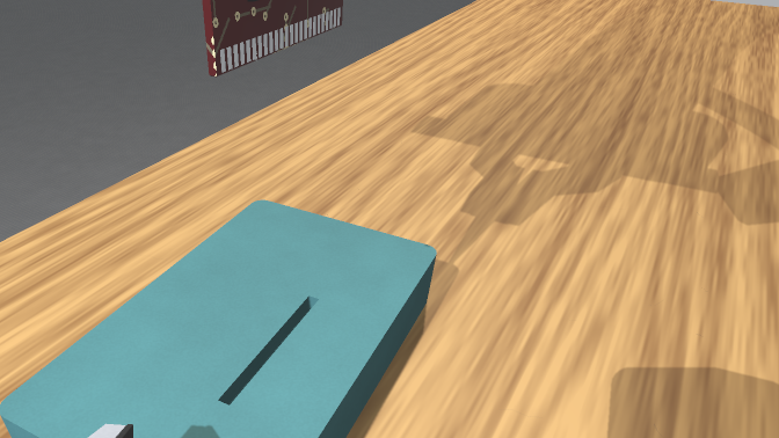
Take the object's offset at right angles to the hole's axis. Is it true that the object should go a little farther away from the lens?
Yes

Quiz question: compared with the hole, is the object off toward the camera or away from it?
Toward it

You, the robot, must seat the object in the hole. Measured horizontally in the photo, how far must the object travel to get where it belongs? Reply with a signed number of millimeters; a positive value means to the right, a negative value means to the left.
-4 mm

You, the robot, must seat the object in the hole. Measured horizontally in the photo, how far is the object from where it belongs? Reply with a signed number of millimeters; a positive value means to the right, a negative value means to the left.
+4 mm

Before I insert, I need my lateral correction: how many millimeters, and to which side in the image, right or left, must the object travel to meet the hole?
4 mm, left

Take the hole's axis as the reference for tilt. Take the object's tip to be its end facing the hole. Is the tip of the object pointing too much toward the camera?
Yes
